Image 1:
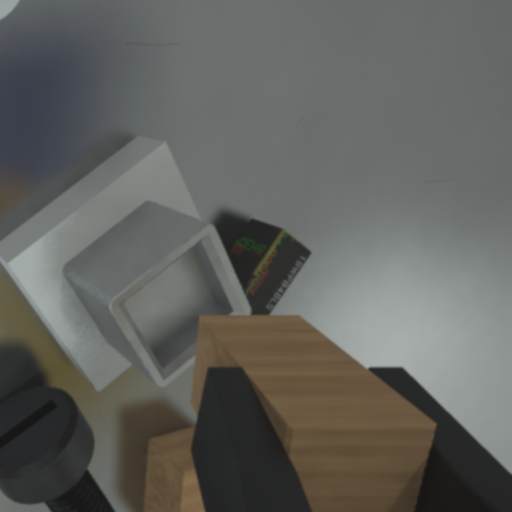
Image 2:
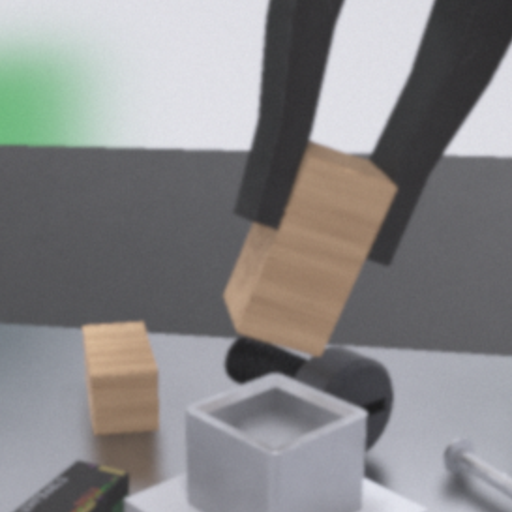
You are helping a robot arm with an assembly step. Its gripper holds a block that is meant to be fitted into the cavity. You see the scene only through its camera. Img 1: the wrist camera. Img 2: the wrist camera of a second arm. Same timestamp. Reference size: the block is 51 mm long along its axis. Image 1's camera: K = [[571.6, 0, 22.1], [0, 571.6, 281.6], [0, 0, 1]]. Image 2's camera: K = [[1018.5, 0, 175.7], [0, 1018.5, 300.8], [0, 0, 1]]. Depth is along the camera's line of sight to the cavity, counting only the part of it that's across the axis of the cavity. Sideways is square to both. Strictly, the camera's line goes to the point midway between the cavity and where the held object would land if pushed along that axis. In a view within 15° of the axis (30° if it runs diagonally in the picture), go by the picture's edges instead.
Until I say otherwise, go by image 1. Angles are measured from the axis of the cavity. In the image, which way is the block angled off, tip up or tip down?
Tip up
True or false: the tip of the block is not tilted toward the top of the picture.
False
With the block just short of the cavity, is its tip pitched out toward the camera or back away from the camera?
Back away from the camera
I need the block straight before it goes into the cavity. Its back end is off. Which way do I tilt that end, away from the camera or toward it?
Away from the camera.
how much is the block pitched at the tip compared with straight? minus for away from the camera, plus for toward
-19°
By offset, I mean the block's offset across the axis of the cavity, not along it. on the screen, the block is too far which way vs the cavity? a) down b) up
a
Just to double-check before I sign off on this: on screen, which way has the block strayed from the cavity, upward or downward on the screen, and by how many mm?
Downward, 2.9 mm
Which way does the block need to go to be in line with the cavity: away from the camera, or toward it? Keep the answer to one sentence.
It needs to go toward the camera.
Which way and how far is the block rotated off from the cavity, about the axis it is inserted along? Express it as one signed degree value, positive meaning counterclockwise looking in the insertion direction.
-33°
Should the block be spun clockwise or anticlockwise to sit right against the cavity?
anticlockwise
